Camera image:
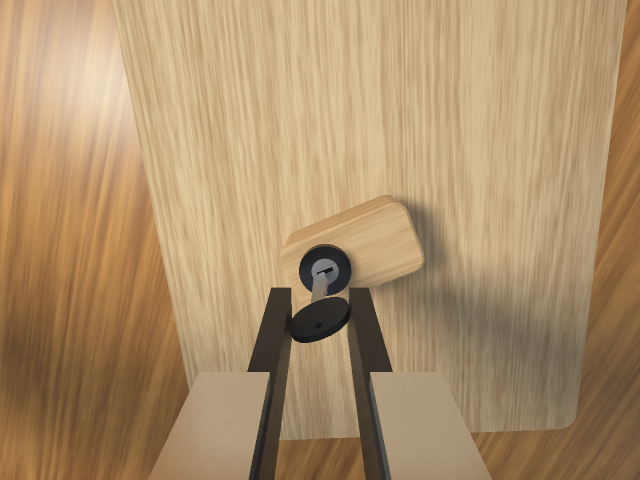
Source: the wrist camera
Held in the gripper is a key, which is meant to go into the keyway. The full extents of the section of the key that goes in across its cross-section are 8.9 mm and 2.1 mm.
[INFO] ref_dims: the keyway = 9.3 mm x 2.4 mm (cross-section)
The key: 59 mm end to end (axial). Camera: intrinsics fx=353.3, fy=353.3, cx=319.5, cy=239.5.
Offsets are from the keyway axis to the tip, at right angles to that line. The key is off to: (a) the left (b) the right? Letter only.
a

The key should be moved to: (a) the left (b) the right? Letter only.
b

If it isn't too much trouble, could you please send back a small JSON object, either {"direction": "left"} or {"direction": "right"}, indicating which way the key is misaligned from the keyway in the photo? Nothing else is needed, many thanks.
{"direction": "left"}

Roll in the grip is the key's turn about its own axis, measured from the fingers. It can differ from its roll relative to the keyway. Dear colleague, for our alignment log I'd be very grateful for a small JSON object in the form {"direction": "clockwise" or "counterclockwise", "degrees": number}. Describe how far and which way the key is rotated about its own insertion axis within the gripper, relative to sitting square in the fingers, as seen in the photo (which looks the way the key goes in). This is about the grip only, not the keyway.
{"direction": "counterclockwise", "degrees": 22.0}

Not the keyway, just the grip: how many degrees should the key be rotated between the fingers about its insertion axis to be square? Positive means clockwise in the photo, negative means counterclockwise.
22.0°

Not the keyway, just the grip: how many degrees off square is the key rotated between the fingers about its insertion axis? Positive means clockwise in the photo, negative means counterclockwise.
-22.0°

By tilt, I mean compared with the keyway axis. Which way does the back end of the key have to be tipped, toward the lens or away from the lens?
Toward the lens

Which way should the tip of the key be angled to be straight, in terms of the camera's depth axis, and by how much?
Away from the camera, 3.8°

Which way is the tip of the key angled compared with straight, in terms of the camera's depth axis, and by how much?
Toward the camera, 3.8°
